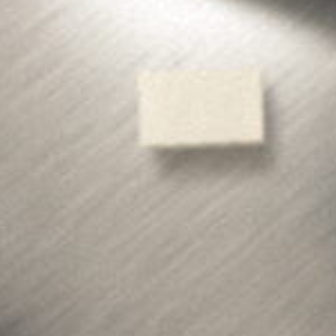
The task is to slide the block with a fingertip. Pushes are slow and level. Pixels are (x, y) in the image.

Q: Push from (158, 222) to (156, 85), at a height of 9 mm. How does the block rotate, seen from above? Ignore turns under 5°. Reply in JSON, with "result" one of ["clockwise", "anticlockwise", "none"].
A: {"result": "clockwise"}
